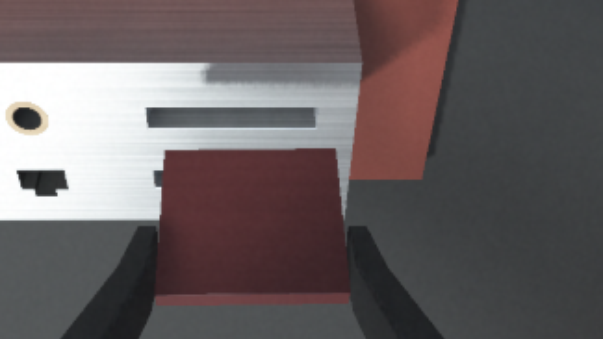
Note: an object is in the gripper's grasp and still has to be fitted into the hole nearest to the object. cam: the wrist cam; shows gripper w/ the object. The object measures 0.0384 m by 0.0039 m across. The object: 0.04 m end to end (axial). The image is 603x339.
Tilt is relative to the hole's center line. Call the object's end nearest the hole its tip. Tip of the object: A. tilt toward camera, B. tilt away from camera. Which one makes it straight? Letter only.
B

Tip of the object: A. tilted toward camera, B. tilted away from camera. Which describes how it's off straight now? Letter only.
A

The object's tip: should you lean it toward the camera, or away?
away

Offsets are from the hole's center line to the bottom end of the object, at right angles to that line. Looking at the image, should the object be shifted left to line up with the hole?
Yes

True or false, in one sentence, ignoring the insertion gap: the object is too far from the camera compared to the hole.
False, it is not too far from the camera.
